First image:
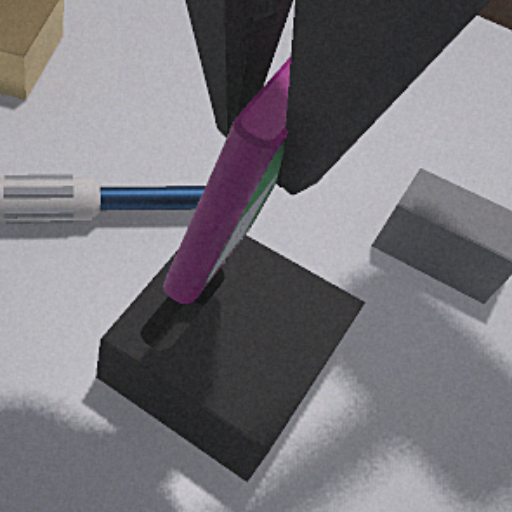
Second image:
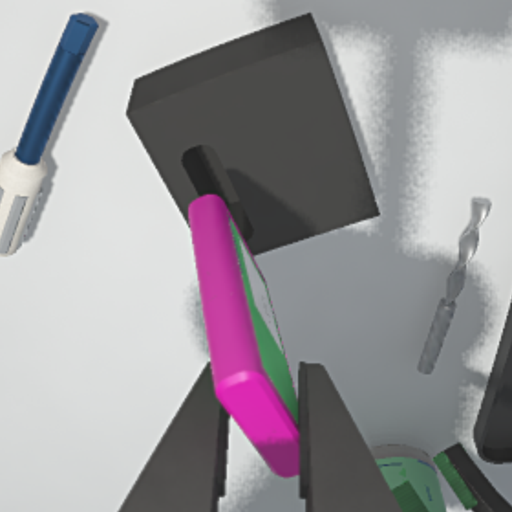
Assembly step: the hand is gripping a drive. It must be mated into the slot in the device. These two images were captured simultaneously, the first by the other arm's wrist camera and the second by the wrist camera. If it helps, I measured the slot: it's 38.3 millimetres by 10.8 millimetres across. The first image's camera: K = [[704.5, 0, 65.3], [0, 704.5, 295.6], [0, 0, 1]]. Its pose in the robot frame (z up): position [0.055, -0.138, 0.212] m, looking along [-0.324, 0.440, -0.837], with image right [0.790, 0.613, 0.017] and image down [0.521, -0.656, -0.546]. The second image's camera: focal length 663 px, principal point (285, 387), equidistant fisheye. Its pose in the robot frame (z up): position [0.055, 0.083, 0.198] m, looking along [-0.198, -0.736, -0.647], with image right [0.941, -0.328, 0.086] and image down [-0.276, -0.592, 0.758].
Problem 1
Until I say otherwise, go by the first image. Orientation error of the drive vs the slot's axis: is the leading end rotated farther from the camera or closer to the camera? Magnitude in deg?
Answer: 2.6 degrees farther
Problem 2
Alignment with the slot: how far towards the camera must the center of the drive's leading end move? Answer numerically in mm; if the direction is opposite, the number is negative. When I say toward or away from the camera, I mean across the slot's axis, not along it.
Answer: -1
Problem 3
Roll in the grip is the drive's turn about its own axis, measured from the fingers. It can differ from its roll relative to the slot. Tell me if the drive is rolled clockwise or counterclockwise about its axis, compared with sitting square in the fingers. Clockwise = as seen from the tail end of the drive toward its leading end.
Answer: Counterclockwise
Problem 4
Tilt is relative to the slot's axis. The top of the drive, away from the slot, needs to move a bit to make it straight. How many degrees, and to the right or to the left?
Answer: 5.6° to the left
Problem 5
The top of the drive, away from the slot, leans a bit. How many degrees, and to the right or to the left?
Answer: 5.6° to the right
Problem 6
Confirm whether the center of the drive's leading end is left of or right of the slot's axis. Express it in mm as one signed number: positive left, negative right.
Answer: -3
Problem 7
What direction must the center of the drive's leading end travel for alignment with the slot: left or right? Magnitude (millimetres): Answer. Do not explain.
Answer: 3 mm left
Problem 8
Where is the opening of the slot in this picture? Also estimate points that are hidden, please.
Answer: (183, 303)
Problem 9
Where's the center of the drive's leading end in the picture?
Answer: (207, 256)
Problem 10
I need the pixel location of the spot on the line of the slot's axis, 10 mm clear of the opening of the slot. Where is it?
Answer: (189, 285)
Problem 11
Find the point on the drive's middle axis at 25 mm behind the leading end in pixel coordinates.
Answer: (234, 203)
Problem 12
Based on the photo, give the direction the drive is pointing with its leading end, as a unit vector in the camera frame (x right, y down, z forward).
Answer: [-0.09, 0.48, 0.87]
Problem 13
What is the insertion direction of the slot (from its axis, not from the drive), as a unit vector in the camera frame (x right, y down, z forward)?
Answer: [-0.02, 0.55, 0.84]
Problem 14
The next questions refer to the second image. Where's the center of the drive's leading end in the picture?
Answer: (228, 247)
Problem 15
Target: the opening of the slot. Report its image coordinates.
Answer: (218, 197)
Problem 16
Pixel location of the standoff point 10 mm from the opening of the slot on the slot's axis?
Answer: (219, 215)
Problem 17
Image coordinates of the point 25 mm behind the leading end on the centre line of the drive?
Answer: (241, 306)
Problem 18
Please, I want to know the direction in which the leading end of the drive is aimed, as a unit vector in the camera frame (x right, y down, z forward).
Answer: [-0.19, -0.73, 0.66]
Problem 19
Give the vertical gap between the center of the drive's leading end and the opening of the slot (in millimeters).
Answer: 27
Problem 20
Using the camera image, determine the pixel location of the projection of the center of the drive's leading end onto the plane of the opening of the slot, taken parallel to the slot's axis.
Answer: (226, 193)
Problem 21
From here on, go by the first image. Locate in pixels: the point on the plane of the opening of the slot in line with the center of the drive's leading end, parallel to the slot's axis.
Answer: (191, 307)
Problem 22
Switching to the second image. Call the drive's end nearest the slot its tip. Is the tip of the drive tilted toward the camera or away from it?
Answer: away
